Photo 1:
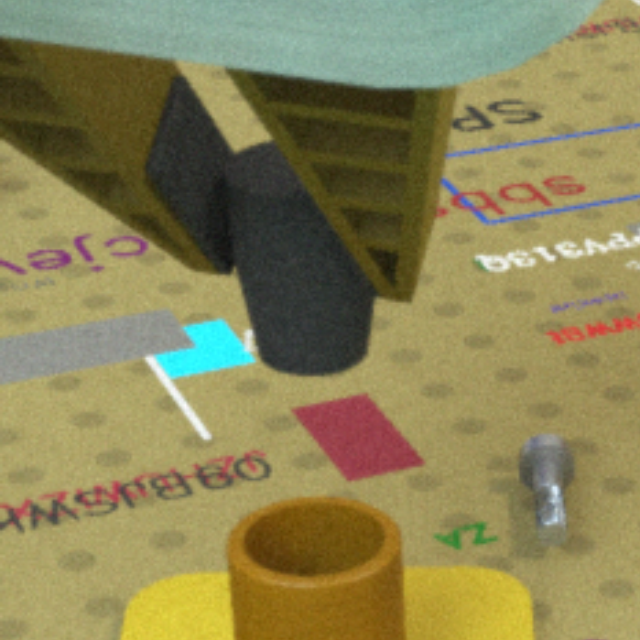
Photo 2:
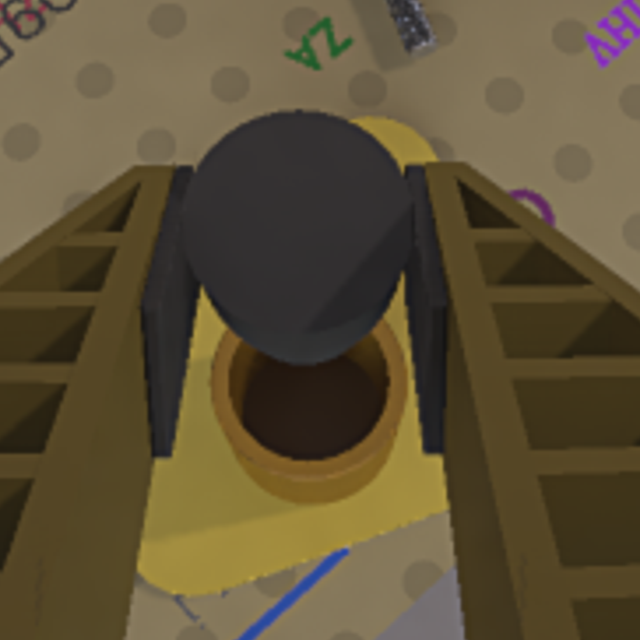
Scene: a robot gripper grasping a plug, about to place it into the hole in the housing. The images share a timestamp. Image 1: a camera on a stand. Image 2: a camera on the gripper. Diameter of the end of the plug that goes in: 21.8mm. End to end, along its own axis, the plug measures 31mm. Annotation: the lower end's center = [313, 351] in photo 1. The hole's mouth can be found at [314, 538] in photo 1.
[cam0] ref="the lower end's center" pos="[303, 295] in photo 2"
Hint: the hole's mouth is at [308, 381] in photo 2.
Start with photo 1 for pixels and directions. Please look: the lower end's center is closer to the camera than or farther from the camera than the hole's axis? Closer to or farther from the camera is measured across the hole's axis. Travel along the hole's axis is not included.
Farther
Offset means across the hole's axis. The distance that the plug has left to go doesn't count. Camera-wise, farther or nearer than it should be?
Farther
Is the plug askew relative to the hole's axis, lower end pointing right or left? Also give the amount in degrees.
0°
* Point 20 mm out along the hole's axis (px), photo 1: [307, 431]
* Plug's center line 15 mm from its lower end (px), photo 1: [308, 264]
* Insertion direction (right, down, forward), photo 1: [-0.07, 0.84, 0.53]
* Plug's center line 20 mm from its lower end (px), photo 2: [300, 249]
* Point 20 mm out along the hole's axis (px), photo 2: [306, 352]
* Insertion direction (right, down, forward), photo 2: [-0.01, 0.28, 0.96]
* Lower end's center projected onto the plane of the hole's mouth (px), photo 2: [308, 349]
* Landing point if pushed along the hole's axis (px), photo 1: [324, 524]
